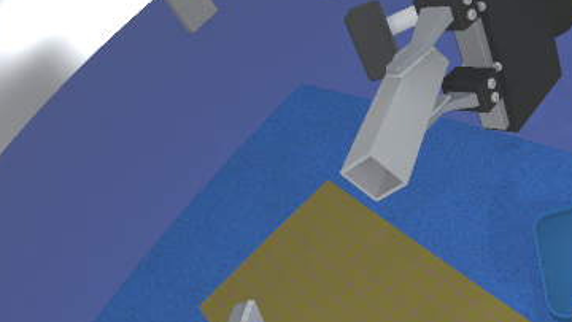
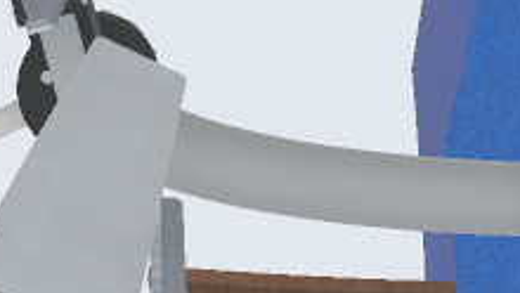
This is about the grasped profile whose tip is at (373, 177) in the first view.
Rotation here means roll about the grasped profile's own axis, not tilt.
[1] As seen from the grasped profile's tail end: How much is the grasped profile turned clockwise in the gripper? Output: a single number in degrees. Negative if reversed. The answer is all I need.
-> +27
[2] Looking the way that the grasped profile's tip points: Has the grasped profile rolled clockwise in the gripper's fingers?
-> Yes
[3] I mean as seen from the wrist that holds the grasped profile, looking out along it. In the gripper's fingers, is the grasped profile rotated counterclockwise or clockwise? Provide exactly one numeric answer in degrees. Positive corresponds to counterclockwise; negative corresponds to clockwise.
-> -27
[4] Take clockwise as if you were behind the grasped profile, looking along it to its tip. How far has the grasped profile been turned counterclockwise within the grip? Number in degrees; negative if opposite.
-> -27
